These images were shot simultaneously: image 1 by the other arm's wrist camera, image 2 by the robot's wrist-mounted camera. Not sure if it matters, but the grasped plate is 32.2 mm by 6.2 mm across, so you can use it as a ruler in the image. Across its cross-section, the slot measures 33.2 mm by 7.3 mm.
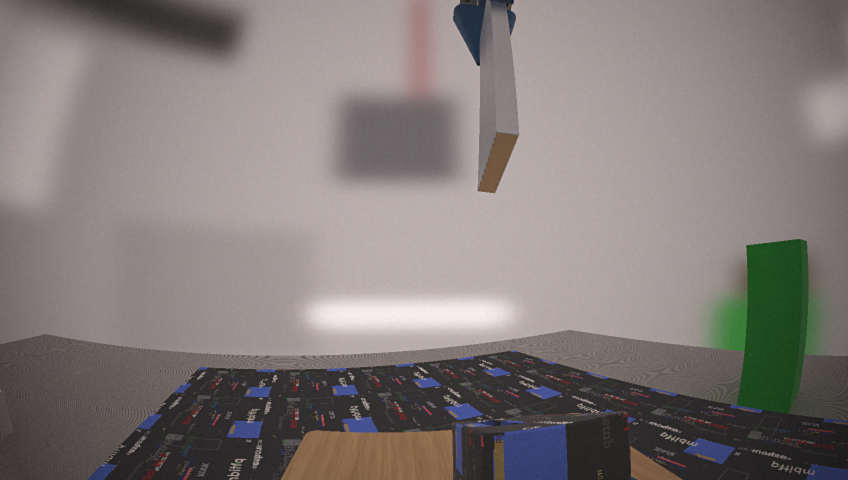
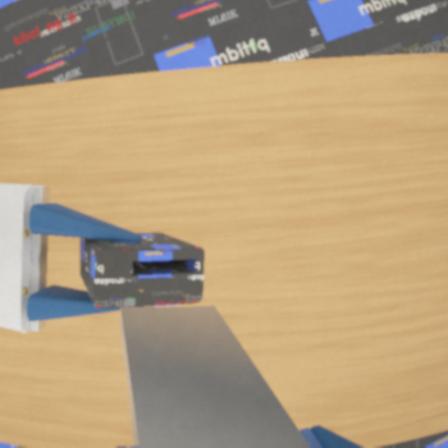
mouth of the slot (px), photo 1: [494, 422]
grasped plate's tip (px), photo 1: [495, 166]
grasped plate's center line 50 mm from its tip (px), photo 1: [493, 62]
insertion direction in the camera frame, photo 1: [0.01, 0.88, -0.48]
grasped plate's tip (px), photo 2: [167, 314]
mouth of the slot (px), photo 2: [164, 267]
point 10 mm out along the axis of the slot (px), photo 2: [170, 271]
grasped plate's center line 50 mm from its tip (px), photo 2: [199, 396]
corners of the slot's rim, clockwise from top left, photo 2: [132, 261], [195, 259], [195, 272], [132, 275]
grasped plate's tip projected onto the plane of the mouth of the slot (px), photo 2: [126, 273]
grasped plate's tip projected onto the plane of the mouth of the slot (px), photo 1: [526, 423]

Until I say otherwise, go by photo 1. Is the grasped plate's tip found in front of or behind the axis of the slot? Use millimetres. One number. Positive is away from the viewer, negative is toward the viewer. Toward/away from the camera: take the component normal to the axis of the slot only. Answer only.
-18.6

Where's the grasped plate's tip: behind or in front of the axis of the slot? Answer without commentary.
in front

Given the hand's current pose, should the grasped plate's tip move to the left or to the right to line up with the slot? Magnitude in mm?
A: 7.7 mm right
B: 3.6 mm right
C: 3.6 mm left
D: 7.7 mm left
D

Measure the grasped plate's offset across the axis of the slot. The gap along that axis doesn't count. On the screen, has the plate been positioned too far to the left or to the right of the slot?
It has been positioned too far to the right.

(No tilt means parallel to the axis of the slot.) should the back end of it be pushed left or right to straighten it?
left

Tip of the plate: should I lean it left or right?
Right.

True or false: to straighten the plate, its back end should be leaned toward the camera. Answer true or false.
false

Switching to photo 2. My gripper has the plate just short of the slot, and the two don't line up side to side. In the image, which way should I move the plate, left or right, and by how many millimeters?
Right, 20.0 mm

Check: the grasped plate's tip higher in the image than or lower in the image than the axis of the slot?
lower

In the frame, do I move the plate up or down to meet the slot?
up
